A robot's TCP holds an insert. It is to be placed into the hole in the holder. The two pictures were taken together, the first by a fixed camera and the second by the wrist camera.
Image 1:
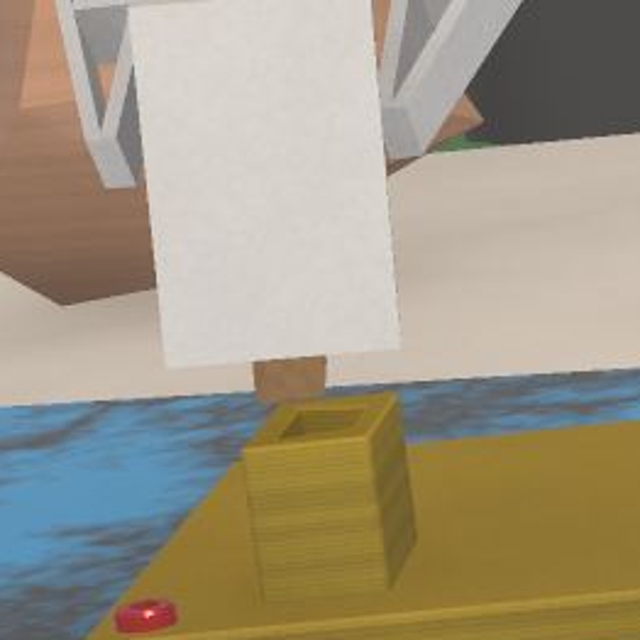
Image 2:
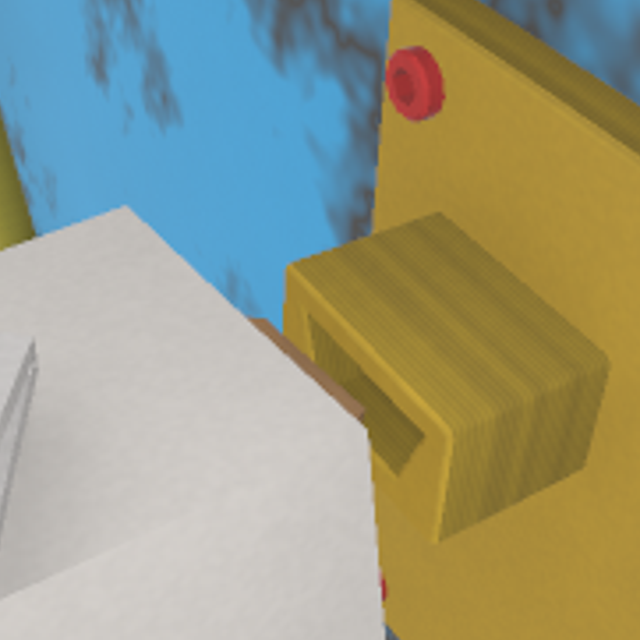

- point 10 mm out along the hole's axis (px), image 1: x=305, y=310
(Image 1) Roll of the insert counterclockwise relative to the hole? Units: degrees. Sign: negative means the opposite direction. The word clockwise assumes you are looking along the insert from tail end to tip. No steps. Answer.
8
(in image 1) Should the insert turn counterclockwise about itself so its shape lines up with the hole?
no
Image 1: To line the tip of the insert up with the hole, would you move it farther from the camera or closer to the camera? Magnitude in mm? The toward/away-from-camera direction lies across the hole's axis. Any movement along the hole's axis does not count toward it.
0.1 mm farther
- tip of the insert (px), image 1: x=293, y=389
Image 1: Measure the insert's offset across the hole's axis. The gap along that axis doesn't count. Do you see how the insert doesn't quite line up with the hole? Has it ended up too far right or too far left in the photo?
It's ended up too far left.
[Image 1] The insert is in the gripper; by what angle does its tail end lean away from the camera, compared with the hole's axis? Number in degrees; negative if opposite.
0
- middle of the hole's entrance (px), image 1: x=320, y=419
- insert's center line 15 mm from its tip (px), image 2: x=121, y=479
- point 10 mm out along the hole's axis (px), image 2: x=232, y=453
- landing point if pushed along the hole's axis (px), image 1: x=298, y=422
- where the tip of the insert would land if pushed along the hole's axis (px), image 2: x=352, y=378
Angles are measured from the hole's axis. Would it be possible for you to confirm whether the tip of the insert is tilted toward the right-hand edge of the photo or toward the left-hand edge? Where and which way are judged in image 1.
It is tilted toward the left-hand edge.
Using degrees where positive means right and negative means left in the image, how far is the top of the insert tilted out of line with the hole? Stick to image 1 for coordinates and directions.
3°
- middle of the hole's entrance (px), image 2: x=354, y=402
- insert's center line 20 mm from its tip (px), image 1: x=272, y=167
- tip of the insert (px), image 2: x=316, y=393
